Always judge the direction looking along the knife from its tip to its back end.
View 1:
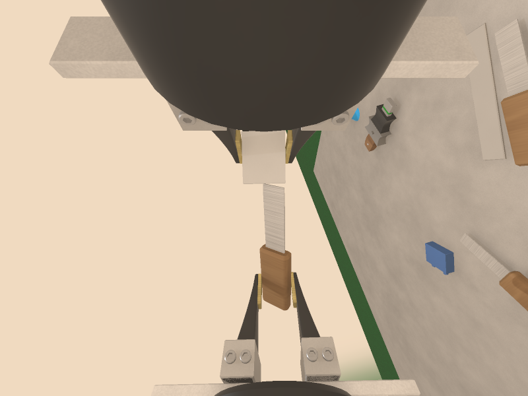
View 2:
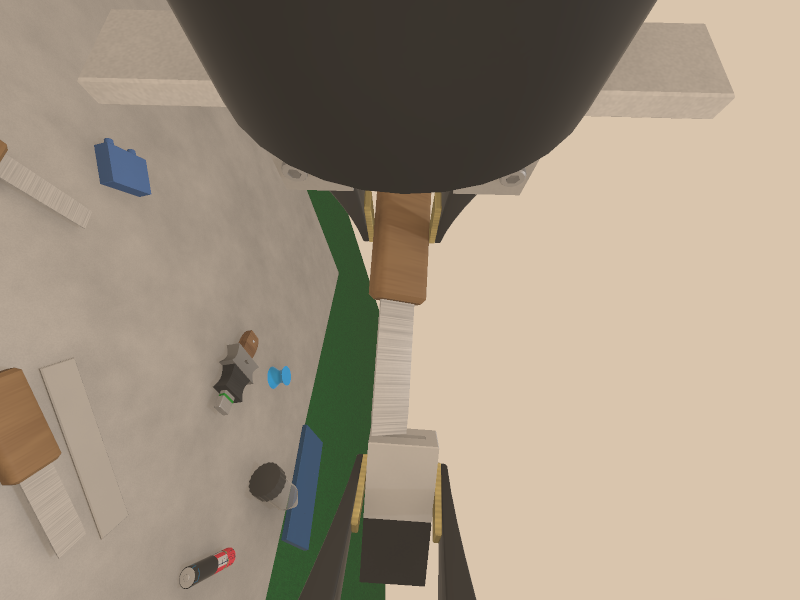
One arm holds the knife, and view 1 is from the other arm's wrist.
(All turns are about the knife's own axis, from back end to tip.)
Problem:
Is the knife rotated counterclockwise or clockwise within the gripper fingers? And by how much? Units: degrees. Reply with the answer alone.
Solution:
clockwise, 31°

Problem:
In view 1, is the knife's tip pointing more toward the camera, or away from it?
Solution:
toward
